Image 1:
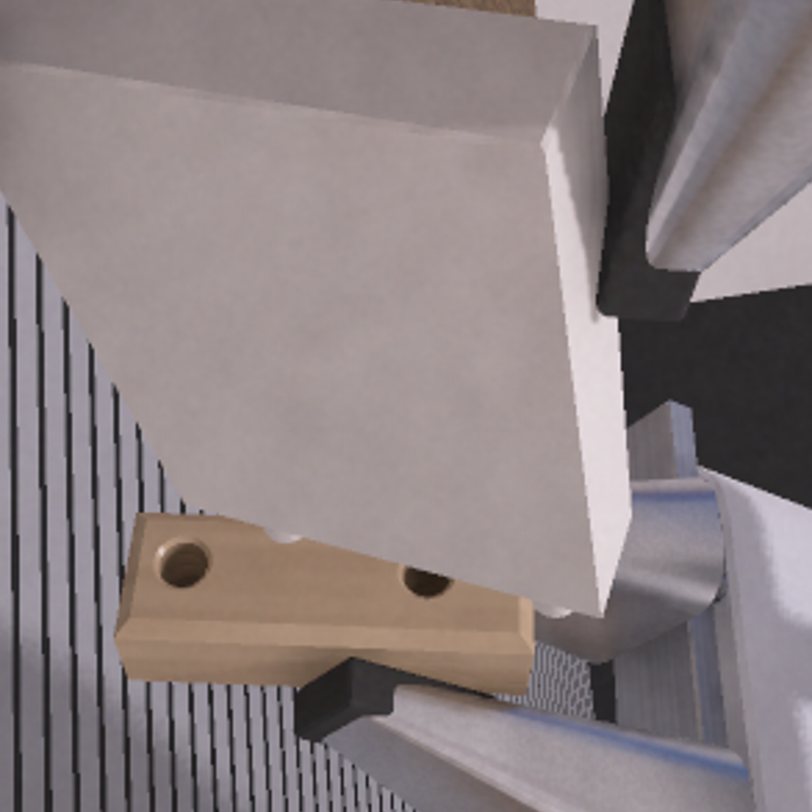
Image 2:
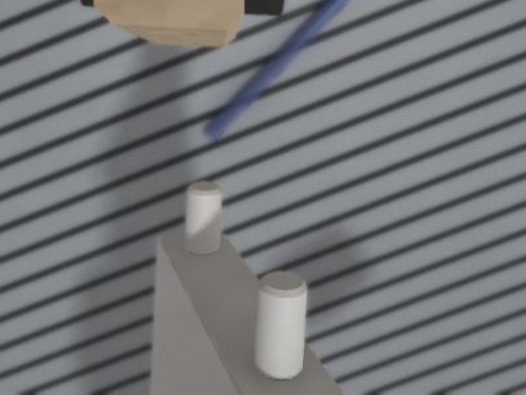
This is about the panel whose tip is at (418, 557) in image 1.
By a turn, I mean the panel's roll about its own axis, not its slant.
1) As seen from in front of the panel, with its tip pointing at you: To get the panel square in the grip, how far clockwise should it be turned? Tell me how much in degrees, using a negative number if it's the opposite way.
18
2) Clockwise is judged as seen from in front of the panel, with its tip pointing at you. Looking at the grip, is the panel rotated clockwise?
No
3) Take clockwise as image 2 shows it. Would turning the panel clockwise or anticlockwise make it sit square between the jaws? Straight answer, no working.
Clockwise
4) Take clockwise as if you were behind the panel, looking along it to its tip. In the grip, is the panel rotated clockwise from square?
Yes
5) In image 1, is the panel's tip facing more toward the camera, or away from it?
Away
